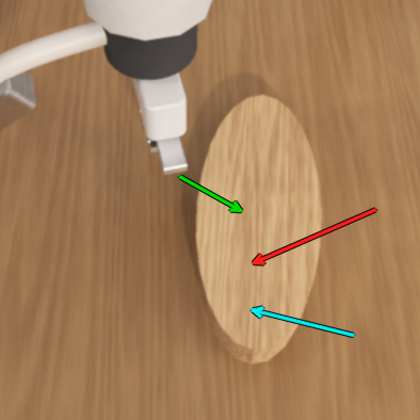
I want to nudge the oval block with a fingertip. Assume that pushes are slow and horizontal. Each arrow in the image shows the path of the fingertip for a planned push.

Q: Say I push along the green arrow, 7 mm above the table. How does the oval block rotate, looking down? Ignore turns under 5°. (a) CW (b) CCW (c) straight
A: c
